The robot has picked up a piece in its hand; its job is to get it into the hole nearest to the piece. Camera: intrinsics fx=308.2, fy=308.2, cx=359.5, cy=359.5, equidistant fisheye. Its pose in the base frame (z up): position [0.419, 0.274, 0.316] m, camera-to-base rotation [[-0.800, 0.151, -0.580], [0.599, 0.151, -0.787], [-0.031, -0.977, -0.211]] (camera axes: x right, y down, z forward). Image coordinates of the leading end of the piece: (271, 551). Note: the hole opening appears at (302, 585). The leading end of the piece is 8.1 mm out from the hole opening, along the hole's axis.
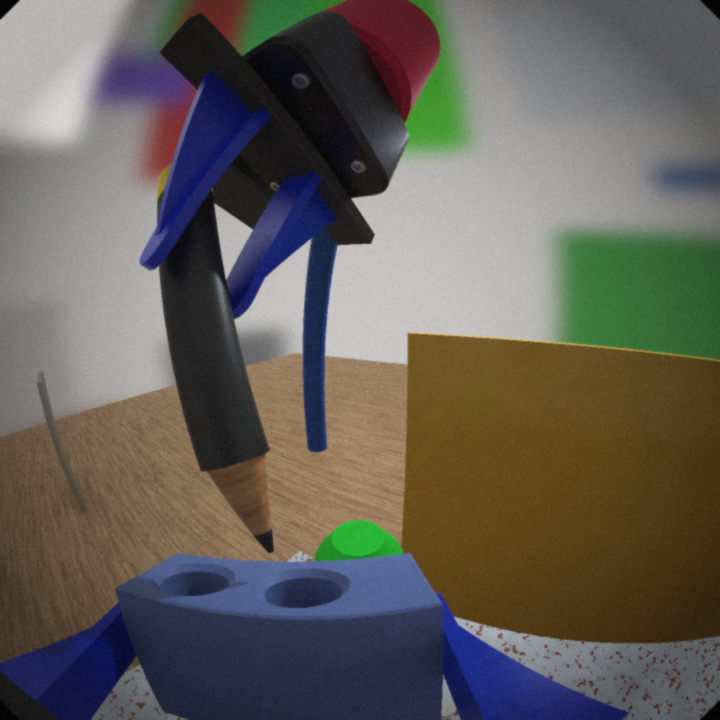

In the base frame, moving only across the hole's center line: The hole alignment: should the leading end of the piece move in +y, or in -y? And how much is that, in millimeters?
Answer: +y, 7.2 mm
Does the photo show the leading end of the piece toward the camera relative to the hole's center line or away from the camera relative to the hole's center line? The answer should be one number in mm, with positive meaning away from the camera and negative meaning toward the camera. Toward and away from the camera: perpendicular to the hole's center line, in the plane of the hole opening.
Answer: 5.8
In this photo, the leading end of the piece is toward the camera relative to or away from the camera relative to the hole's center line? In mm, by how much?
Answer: Away, 5.8 mm
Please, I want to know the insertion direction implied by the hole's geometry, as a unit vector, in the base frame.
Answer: [0.23, 0.40, -0.89]
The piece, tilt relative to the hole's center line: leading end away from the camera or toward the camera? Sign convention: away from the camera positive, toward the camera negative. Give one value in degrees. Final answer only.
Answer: 5
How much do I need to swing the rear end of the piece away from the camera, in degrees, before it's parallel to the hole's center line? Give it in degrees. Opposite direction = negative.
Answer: 5
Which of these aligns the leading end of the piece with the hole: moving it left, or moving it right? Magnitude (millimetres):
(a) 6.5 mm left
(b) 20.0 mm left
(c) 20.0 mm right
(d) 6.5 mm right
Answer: d
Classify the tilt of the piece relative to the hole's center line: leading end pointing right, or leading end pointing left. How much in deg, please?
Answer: Right, 15°
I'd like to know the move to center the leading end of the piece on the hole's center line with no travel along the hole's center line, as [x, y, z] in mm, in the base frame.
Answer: [-4.5, 7.2, 2.1]
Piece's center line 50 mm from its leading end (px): (207, 361)
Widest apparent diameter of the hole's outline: 79 px
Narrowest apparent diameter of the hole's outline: 32 px
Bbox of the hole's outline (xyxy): [263, 571, 341, 603]
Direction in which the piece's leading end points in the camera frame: [0.30, 0.95, -0.10]
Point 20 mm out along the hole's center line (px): (293, 510)
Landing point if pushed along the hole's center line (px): (275, 578)
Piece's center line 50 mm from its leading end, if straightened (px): (259, 359)
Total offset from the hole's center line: 8.7 mm
